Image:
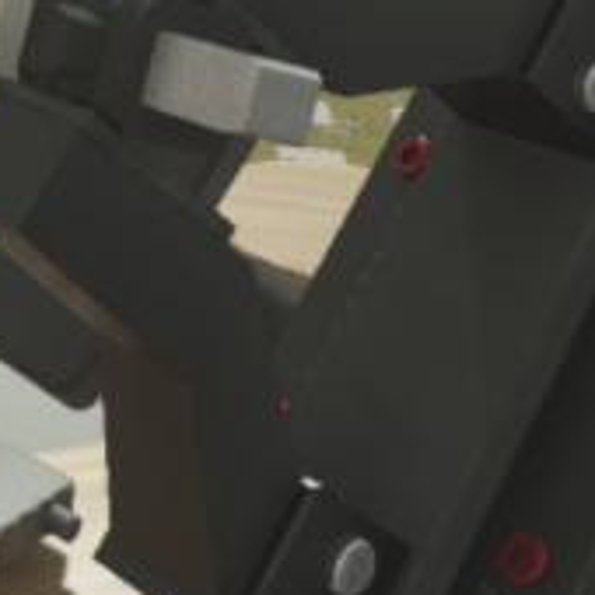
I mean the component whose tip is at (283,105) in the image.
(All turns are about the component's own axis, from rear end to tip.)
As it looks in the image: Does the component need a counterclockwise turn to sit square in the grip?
no
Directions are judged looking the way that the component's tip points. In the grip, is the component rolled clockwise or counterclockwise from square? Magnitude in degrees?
20° clockwise
